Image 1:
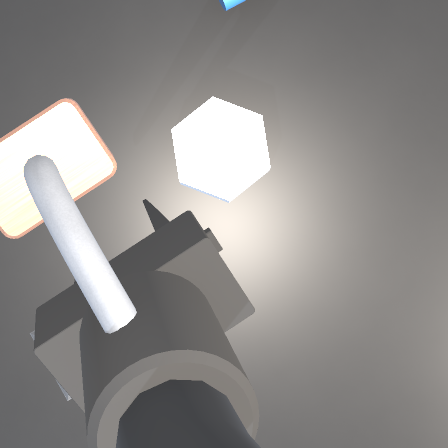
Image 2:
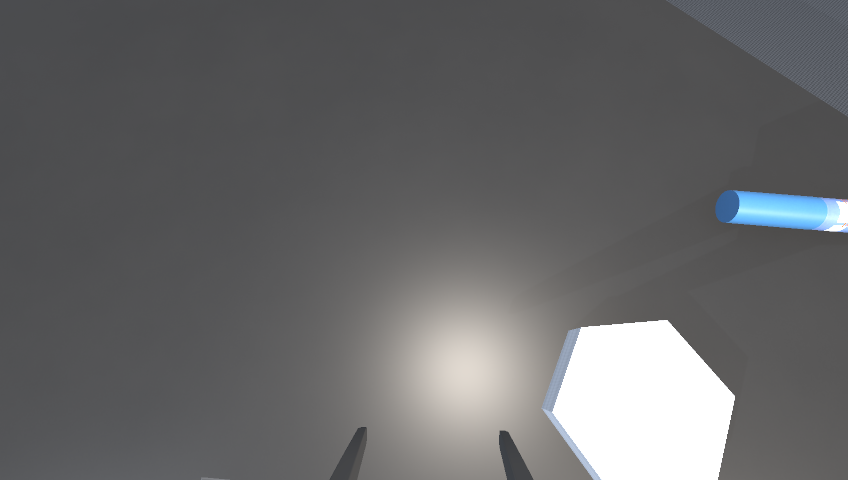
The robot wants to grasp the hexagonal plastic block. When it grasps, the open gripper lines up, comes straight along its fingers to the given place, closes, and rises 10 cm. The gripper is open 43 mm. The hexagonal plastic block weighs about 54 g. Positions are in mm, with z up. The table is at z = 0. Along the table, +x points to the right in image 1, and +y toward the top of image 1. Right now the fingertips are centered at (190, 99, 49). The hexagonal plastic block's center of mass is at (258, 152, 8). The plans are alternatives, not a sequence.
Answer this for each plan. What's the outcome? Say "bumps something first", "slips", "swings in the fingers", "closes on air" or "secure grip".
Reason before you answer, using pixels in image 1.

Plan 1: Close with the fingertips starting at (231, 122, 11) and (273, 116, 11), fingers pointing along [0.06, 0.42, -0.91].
Open fingertips: (182, 192) and (243, 201)
Their height above the table: 11 mm
Way in: clear.
The fingers overlap it by 5 mm from their tips.
They meet a corner or a slope.
That's too steep for friction to hold.
Answer: slips

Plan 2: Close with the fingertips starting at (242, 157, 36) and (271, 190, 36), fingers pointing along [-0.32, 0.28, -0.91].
Open fingertips: (198, 135) and (240, 88)
Their height above the table: 36 mm
Way in: clear.
Between the pads: nothing. They close 20 mm short of it.
Answer: closes on air
